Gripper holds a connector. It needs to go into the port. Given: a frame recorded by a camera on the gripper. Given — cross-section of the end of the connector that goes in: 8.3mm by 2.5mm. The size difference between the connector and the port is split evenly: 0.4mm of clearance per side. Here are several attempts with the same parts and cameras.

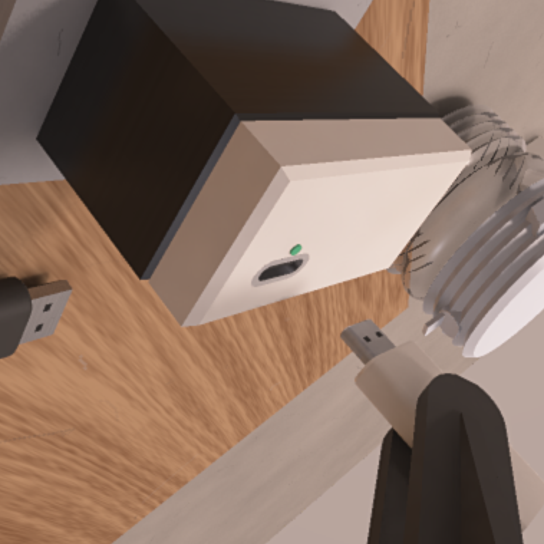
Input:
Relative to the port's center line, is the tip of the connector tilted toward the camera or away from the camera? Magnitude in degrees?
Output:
Toward, 2°
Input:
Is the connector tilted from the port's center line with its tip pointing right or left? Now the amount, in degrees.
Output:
Left, 2°
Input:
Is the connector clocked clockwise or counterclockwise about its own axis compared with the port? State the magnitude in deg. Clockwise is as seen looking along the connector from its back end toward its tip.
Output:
Clockwise, 6°

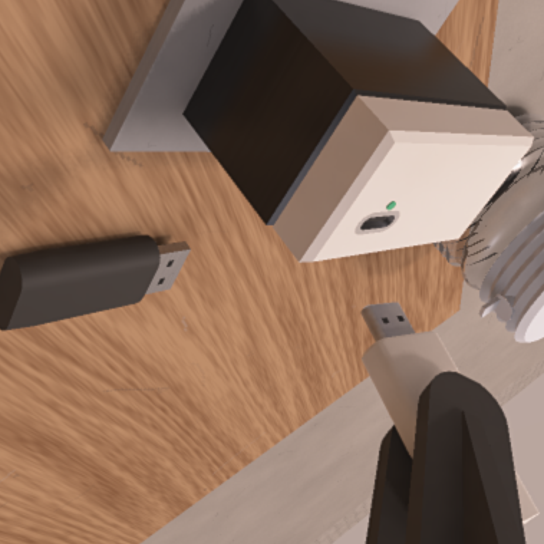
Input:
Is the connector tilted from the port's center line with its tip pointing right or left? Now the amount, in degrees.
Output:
Right, 9°
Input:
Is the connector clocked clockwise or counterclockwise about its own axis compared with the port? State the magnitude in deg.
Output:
0°

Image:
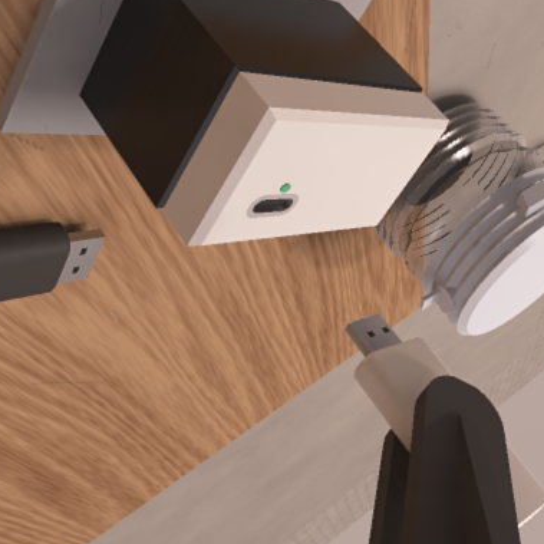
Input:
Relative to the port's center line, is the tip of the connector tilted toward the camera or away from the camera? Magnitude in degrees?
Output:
0°
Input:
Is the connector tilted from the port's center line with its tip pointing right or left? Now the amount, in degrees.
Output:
0°
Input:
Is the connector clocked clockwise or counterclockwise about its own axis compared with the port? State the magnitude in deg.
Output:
0°

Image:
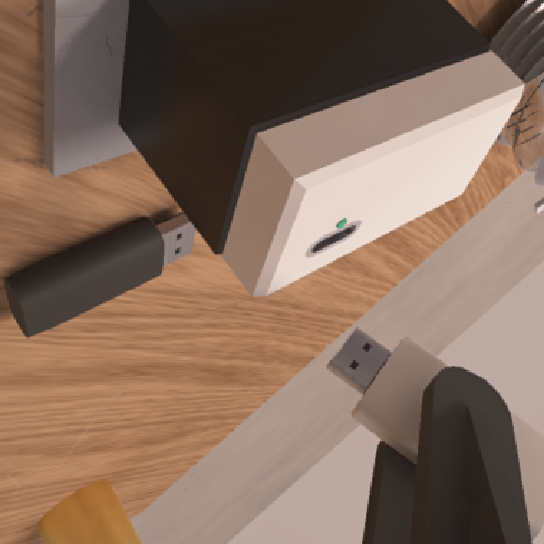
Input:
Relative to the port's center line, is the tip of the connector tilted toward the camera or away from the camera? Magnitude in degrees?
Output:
Toward, 12°
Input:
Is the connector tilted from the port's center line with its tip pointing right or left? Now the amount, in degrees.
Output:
Left, 15°
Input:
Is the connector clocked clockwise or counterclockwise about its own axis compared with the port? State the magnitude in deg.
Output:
Counterclockwise, 3°

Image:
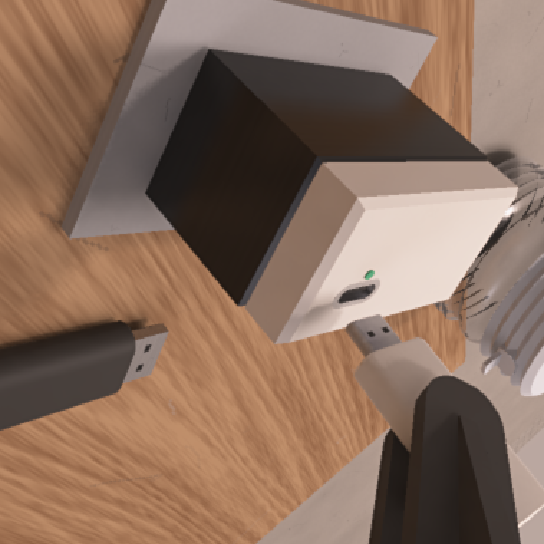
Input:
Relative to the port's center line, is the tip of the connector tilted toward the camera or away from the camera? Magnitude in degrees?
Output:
Toward, 3°
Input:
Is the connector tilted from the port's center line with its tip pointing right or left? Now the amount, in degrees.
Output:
Right, 4°
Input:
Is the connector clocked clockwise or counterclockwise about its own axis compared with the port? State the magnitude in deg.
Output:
0°

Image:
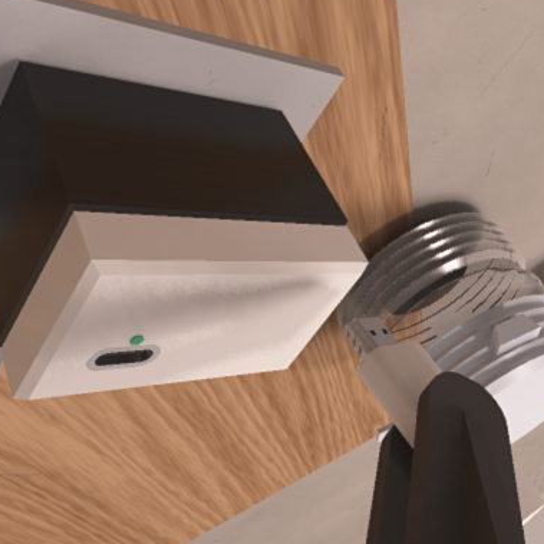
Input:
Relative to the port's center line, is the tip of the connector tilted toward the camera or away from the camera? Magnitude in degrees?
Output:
Toward, 4°
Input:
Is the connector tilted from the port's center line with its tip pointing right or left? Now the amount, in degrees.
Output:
Left, 8°
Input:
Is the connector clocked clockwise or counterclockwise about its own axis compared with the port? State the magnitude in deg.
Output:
Clockwise, 11°

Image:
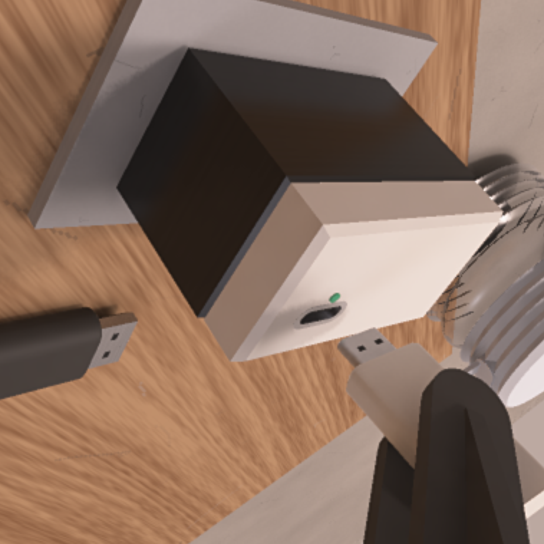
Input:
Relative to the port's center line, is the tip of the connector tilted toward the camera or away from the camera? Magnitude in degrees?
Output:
Away, 10°
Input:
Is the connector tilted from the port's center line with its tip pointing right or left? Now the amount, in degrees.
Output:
Left, 6°
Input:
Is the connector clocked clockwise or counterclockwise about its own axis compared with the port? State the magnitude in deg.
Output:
Counterclockwise, 13°

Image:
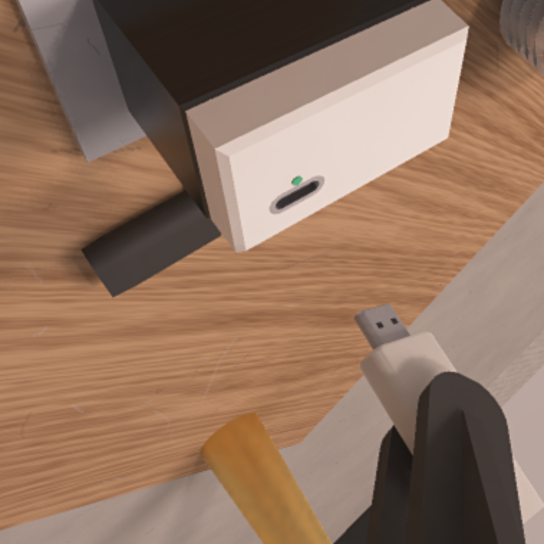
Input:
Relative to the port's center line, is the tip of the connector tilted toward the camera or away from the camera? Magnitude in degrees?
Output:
Toward, 4°
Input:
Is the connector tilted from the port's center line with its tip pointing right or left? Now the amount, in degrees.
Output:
Right, 6°
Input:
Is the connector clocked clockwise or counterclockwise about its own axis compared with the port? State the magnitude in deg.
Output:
Clockwise, 36°
